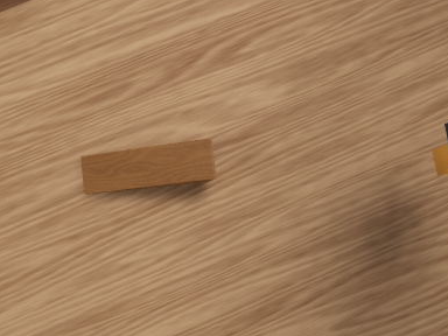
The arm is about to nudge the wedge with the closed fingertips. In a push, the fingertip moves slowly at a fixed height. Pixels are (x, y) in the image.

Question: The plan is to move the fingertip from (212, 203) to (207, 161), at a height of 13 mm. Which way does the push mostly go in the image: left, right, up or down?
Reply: up

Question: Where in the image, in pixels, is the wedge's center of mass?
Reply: (162, 166)

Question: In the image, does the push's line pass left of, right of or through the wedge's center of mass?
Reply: Right of it

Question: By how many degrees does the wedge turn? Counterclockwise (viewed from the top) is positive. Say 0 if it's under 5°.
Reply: 25
